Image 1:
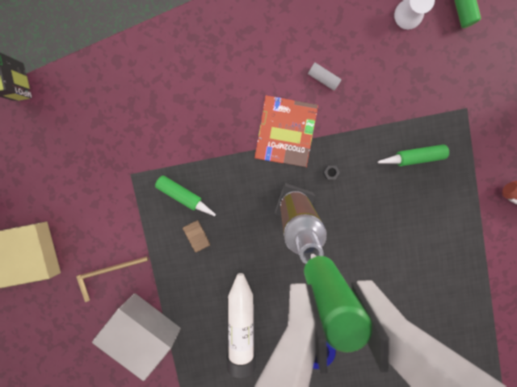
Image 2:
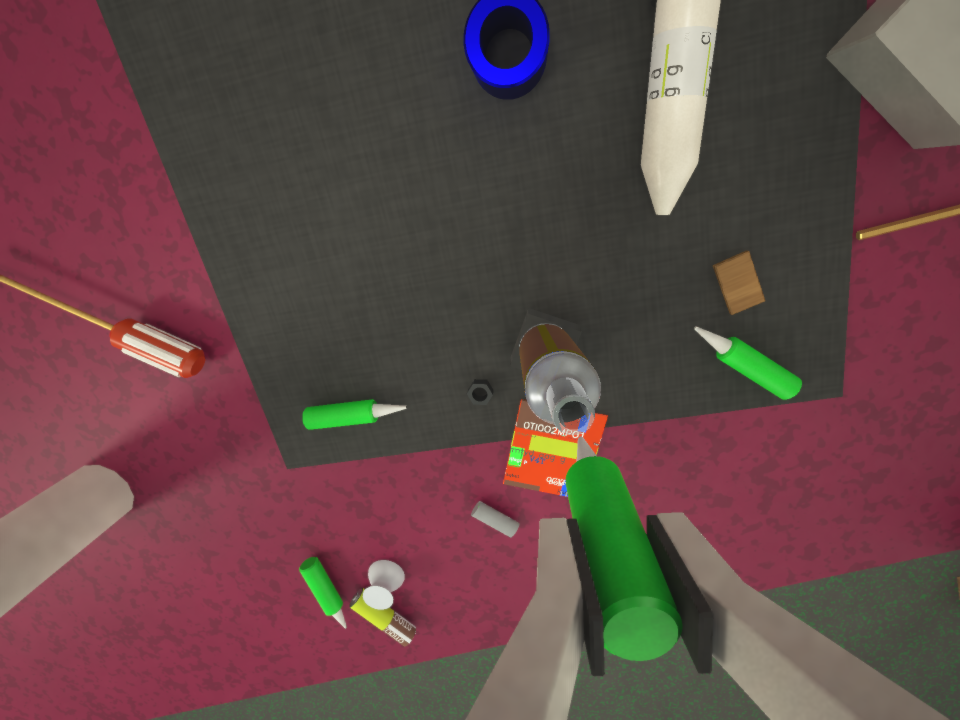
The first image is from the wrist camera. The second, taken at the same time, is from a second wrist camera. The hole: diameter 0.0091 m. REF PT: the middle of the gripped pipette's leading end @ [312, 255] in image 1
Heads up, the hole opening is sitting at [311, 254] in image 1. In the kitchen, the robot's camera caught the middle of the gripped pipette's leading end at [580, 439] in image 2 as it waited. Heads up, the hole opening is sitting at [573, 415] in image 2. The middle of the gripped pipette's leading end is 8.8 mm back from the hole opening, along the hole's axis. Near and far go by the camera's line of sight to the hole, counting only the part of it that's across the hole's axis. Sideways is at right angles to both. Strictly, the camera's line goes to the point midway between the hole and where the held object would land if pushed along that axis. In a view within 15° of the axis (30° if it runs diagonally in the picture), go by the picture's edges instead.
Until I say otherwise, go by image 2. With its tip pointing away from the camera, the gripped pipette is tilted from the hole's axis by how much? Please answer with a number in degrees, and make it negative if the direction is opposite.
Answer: -6
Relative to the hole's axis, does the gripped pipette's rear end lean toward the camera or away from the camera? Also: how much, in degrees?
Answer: Away, 6°
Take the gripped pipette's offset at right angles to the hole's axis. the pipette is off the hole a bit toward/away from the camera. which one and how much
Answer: away, 4 mm
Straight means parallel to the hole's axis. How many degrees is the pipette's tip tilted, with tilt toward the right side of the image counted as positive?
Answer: 3°
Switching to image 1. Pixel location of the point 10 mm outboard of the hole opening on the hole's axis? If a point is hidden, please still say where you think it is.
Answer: [314, 263]
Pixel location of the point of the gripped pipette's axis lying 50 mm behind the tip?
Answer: [337, 308]
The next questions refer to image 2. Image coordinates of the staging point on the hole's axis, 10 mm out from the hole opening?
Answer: [578, 427]
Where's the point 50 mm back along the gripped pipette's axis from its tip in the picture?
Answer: [622, 575]
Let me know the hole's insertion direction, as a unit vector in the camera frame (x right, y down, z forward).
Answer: [0.05, -0.22, 0.97]
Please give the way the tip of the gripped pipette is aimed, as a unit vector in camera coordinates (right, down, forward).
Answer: [0.05, -0.34, 0.94]
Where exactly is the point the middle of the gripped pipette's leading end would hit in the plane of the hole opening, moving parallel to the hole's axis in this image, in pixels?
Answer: [576, 427]
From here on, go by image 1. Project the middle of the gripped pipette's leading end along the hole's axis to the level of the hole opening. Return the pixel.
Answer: [310, 248]
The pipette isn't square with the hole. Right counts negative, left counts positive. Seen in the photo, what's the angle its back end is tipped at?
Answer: -2°
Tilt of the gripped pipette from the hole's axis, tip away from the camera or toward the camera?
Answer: Away
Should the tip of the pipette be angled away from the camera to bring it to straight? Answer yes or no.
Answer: no
